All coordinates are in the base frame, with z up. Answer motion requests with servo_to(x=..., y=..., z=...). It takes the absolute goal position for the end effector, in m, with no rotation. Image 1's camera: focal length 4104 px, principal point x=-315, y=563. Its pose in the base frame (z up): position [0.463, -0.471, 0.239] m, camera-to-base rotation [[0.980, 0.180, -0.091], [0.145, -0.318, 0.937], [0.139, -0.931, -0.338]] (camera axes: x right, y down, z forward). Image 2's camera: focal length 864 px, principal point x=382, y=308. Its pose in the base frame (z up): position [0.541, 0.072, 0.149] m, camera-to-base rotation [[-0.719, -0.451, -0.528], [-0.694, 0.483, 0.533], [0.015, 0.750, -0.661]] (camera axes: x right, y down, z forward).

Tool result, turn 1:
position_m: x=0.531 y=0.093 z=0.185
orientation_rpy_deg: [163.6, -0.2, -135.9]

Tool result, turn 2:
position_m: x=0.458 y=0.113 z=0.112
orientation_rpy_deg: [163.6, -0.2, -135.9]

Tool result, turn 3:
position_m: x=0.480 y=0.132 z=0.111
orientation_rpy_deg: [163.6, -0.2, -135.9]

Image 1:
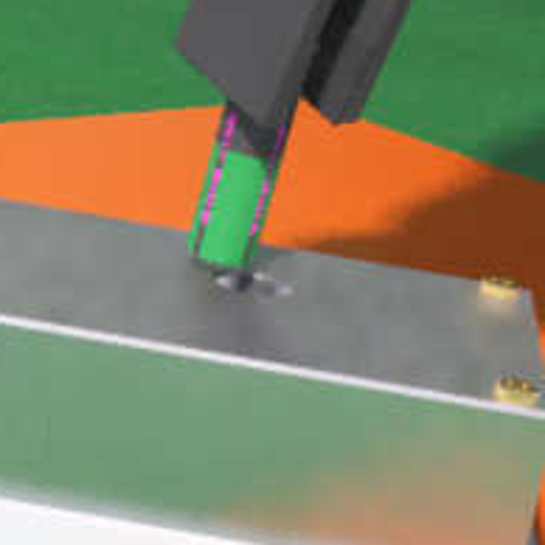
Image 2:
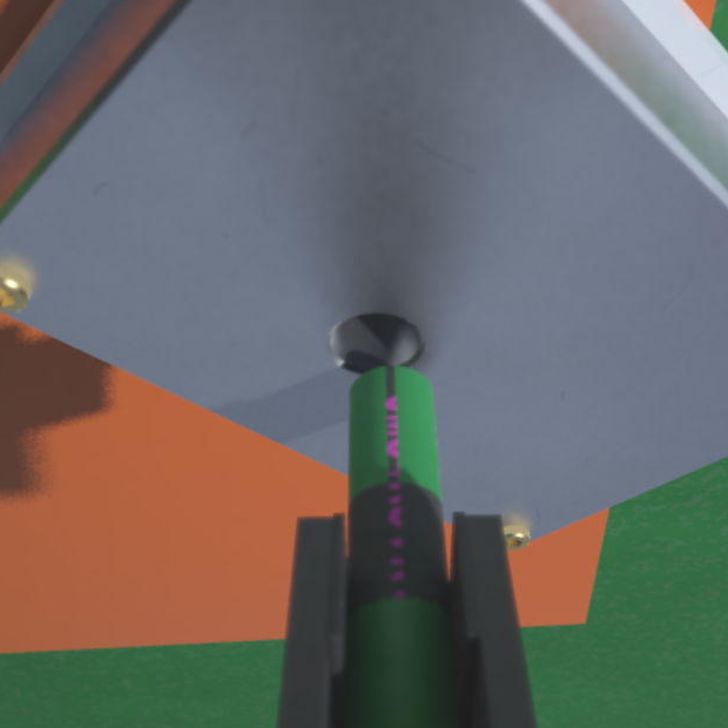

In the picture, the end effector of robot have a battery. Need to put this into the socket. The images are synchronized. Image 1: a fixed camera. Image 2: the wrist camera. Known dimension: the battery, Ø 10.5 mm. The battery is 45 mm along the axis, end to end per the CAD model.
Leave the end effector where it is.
servo_to(x=0.480, y=0.132, z=0.111)

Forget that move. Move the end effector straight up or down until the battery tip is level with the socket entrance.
servo_to(x=0.480, y=0.132, z=0.108)

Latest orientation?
[163.6, -0.2, -135.9]

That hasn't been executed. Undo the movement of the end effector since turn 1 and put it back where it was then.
servo_to(x=0.531, y=0.093, z=0.185)
